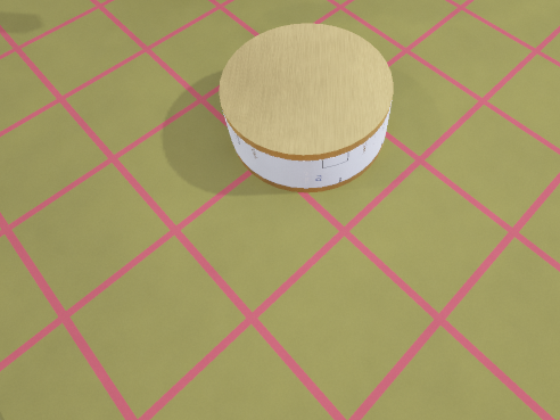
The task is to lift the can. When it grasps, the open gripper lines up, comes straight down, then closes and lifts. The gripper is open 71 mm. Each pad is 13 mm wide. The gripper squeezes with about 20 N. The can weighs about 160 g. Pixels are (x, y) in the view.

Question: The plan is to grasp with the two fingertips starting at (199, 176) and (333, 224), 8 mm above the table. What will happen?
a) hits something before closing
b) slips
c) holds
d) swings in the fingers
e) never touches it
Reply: e
